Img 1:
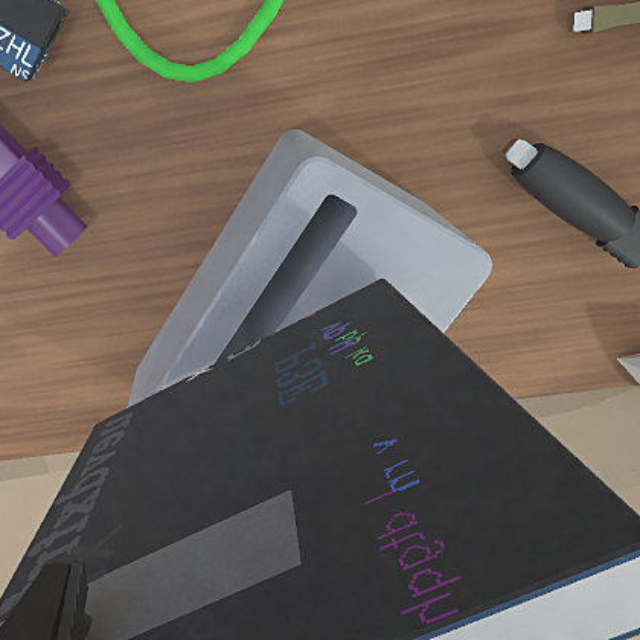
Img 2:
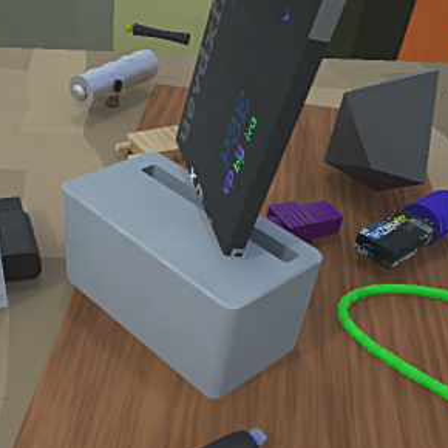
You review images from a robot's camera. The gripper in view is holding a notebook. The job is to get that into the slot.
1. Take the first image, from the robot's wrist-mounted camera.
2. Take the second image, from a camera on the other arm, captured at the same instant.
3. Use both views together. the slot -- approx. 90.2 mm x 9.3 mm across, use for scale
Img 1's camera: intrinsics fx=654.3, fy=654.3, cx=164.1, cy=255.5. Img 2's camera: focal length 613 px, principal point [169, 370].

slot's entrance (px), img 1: [250, 339]
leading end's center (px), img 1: [239, 366]
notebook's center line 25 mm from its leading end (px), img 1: [238, 401]
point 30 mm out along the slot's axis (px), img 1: [257, 396]
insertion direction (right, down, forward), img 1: [0.07, -0.32, 0.95]
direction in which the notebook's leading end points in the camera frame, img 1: [0.12, -0.16, 0.98]
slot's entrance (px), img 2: [214, 209]
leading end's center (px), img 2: [205, 192]
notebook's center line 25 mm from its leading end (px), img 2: [222, 139]
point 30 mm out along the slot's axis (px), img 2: [224, 144]
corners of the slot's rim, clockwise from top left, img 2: [139, 169], [154, 163], [301, 255], [286, 263]
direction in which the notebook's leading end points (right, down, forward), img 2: [-0.24, 0.66, 0.71]
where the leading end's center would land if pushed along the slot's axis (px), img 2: [203, 202]
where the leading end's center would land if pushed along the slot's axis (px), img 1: [238, 358]
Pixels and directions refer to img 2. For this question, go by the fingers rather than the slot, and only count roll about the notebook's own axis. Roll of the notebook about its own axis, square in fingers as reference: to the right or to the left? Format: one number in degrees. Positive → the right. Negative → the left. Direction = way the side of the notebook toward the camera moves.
28
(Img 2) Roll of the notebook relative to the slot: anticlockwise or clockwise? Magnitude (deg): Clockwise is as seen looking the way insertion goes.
30° clockwise
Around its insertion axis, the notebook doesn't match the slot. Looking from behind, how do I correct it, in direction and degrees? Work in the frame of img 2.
Counter-clockwise by 30°
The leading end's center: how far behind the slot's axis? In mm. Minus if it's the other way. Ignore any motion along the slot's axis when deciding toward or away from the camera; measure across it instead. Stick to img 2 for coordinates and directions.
4.2
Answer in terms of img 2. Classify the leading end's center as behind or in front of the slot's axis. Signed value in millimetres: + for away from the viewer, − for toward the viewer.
4.2
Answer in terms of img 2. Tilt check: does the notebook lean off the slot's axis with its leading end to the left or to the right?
left
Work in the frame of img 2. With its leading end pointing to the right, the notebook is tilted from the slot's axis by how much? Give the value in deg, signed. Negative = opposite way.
-10
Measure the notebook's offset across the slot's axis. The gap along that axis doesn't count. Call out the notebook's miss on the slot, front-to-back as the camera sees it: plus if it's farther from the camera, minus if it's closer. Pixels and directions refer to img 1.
+5.5 mm
